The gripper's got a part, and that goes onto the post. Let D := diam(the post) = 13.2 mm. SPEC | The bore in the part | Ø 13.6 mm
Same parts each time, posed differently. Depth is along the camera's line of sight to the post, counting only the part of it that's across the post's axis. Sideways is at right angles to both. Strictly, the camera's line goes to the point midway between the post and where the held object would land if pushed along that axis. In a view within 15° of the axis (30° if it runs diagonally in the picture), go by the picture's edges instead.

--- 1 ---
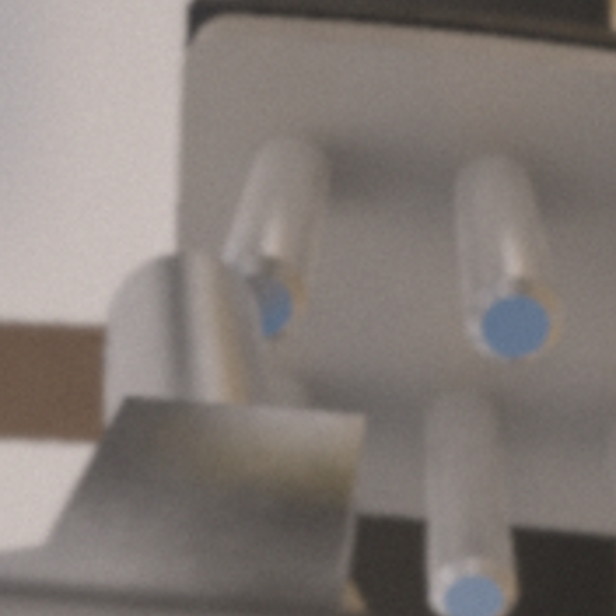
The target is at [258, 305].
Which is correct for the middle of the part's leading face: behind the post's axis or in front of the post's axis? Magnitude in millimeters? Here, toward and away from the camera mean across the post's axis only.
3.5 mm behind
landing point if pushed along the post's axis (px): [187, 310]

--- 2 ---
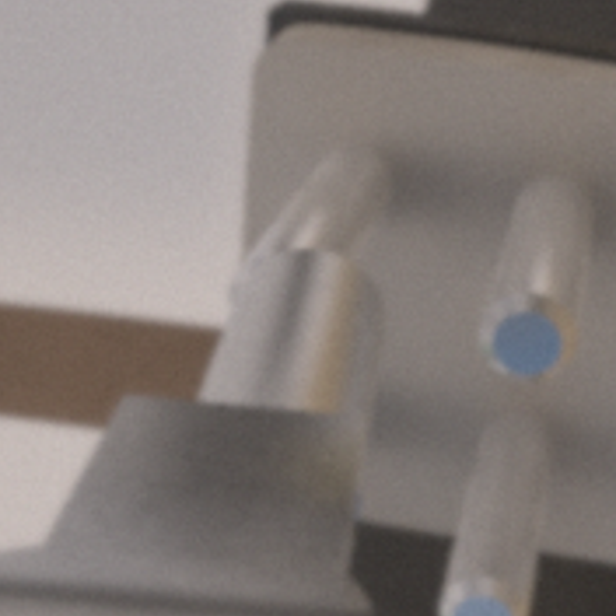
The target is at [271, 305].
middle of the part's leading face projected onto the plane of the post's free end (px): [314, 309]

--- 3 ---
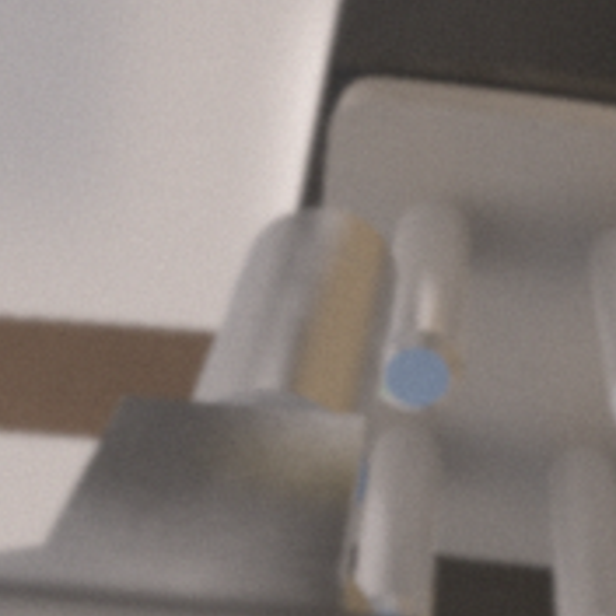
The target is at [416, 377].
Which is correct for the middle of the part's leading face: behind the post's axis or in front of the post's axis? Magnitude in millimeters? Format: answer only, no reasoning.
15.8 mm in front
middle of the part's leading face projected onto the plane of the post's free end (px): [327, 254]

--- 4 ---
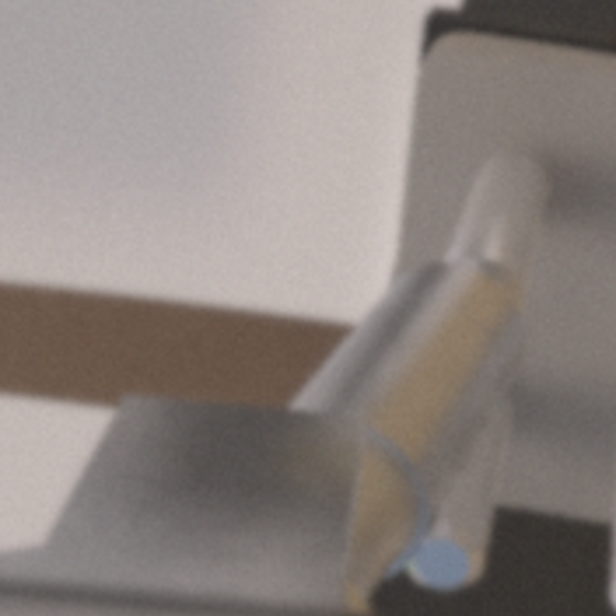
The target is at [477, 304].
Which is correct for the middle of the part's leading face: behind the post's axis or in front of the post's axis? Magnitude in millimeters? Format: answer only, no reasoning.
3.3 mm in front
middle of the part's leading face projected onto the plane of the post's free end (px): [467, 279]

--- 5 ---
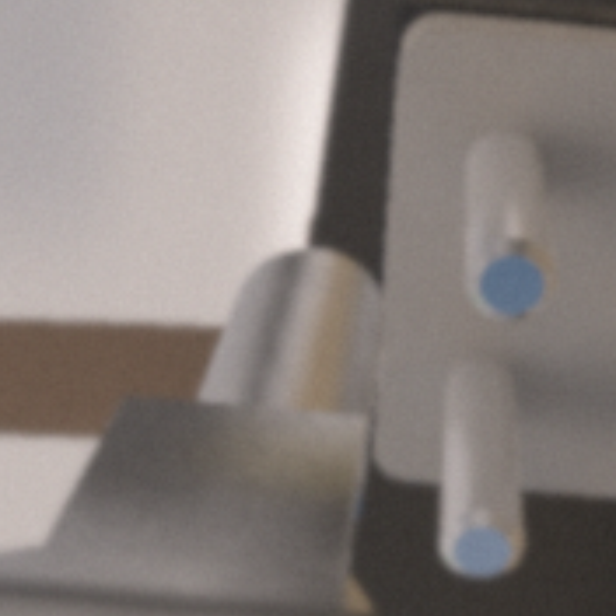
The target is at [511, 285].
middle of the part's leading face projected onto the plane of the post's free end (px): [321, 274]

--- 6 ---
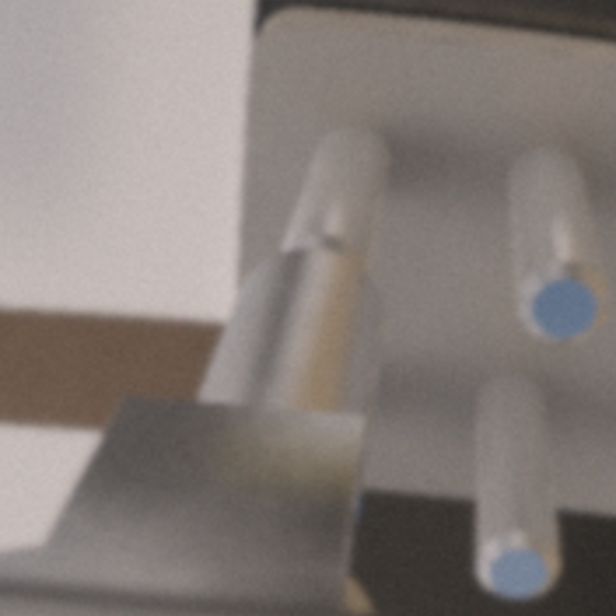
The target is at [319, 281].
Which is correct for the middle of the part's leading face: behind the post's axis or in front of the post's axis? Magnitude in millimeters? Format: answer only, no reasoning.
0.0 mm
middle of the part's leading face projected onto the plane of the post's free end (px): [319, 281]

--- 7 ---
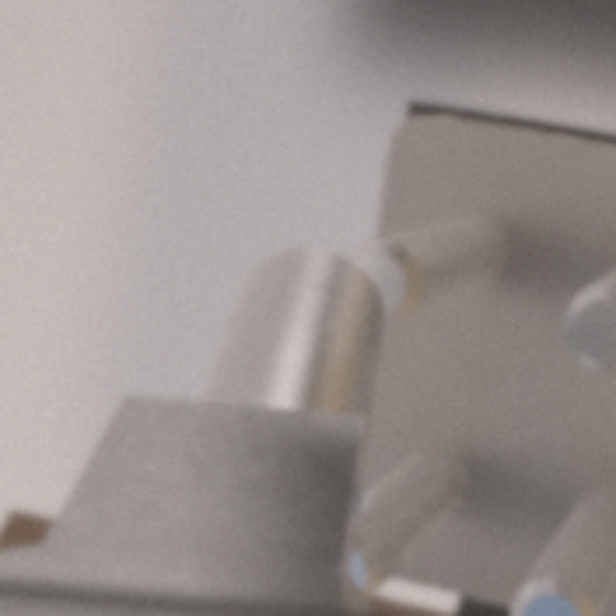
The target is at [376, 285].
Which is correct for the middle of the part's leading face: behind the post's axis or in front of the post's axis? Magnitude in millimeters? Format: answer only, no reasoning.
1.9 mm behind
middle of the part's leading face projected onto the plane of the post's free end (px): [367, 295]

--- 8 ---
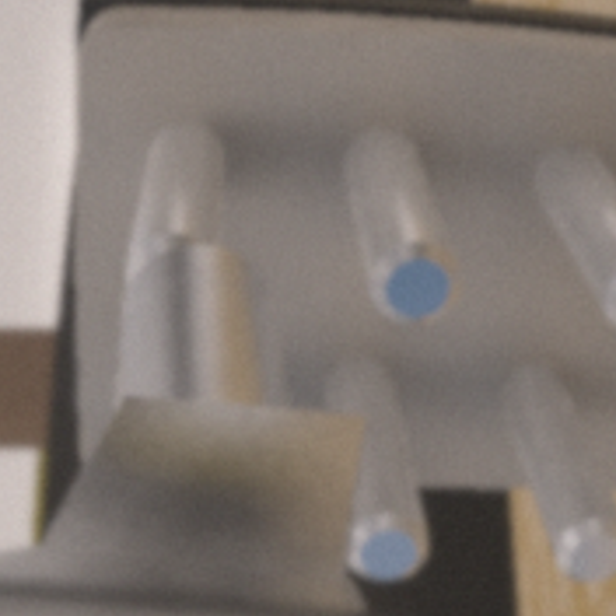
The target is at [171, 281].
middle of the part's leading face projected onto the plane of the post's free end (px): [200, 279]
